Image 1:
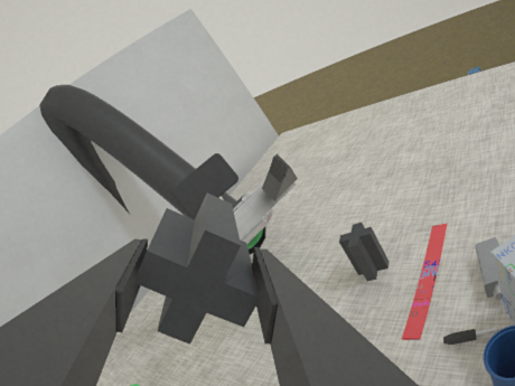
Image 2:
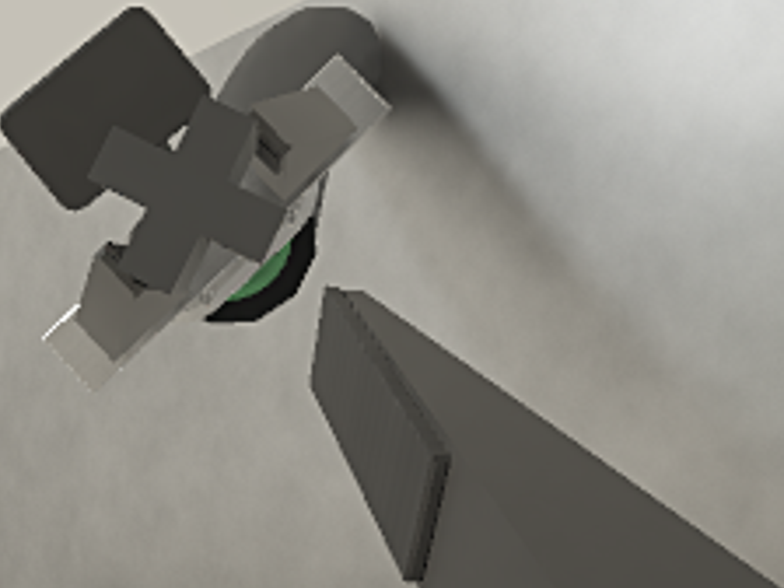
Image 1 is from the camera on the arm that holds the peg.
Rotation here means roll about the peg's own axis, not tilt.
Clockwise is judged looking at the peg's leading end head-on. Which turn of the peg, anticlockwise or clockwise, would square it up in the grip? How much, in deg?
clockwise, 20°
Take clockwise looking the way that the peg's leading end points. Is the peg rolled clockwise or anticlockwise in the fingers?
clockwise
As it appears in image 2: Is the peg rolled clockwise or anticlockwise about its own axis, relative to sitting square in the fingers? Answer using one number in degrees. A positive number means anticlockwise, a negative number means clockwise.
20
